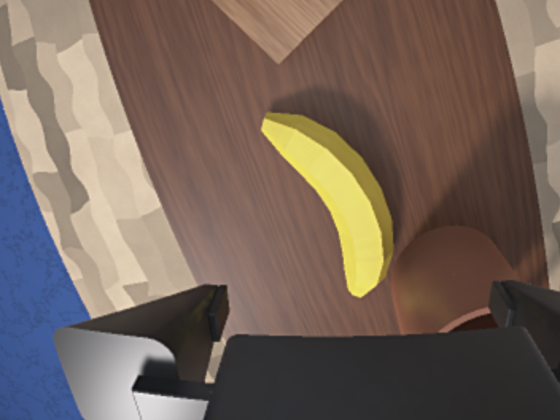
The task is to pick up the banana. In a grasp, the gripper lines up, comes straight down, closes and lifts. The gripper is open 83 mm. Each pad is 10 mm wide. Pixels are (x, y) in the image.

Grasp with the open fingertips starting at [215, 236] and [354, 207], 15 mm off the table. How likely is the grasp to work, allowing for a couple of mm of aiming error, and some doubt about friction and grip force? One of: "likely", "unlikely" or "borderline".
unlikely
